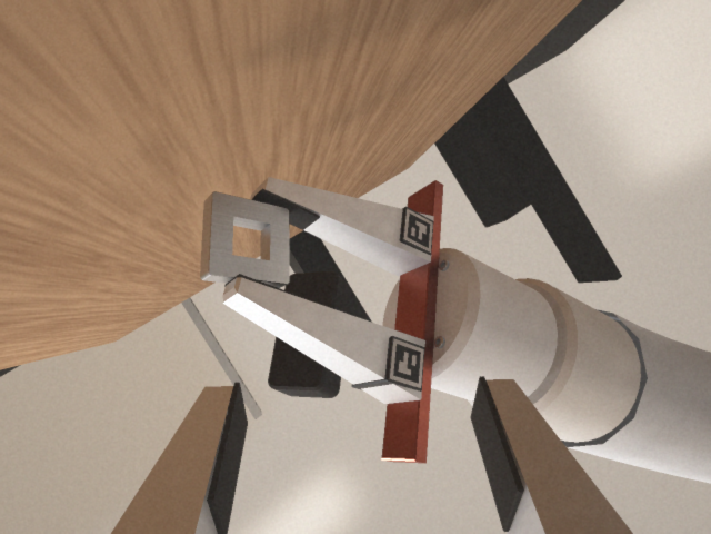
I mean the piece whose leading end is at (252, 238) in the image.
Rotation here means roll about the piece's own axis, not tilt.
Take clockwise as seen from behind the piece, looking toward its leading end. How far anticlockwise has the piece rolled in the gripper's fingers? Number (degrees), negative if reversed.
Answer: -14
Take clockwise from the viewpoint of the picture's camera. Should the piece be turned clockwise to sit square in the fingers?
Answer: yes
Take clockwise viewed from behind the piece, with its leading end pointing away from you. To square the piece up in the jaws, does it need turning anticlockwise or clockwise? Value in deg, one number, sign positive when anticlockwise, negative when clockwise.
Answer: +14
